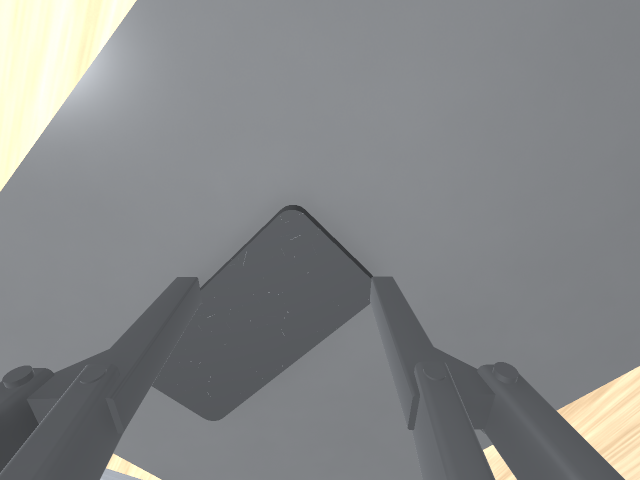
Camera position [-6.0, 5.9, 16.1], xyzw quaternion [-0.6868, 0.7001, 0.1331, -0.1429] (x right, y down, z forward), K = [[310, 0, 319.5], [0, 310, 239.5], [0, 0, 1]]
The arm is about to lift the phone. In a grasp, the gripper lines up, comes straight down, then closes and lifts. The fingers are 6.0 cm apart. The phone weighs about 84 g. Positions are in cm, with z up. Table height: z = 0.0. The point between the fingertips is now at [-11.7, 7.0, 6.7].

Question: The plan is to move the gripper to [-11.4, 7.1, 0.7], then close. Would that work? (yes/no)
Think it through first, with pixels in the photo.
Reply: Open fingertips: [235, 223] and [349, 223]
Their height above the table: 0.7 cm
Way in: clear.
The fingers overlap it by 0.3 cm from their tips.
They meet a corner or a slope.
That's too steep for friction to hold.
Answer: no

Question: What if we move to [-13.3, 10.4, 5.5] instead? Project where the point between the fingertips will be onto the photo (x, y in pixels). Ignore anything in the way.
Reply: [208, 309]

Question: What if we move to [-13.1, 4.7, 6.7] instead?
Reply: [350, 319]

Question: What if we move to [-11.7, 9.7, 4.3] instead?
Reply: [227, 260]

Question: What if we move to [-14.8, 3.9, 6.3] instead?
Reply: [368, 348]
